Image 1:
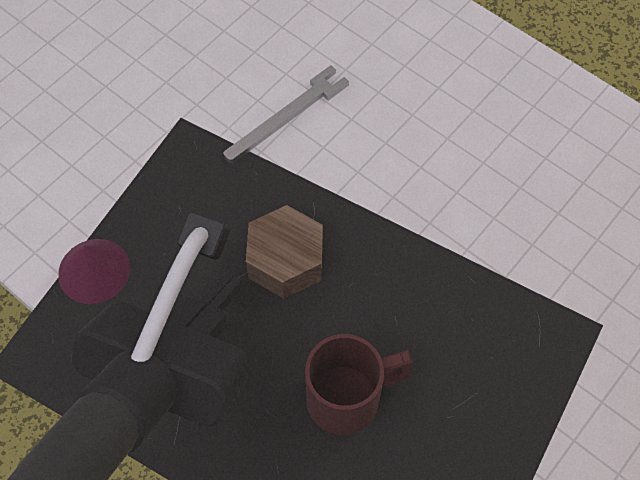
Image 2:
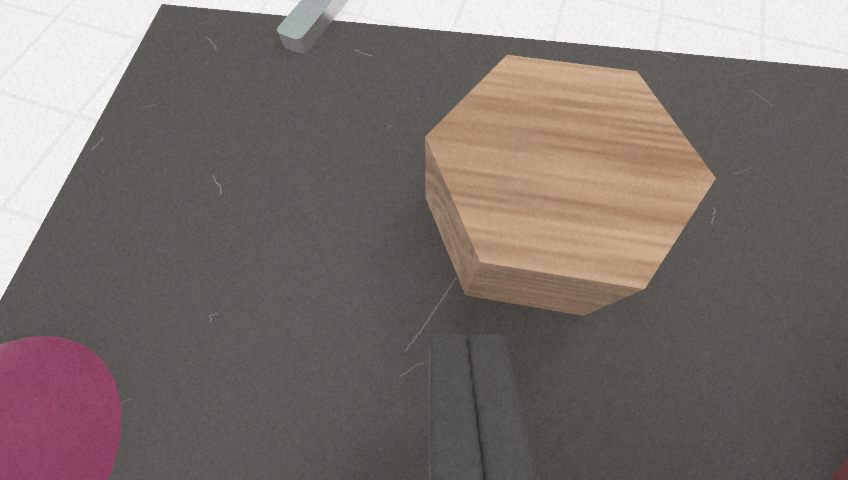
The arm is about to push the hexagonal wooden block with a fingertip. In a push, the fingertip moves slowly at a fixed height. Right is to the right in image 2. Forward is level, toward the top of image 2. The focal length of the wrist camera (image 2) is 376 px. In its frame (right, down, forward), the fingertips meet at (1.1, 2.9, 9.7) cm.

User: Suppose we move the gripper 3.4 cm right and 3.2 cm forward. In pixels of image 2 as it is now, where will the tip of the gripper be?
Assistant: (577, 235)

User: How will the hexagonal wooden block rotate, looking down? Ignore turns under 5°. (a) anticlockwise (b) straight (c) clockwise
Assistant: a
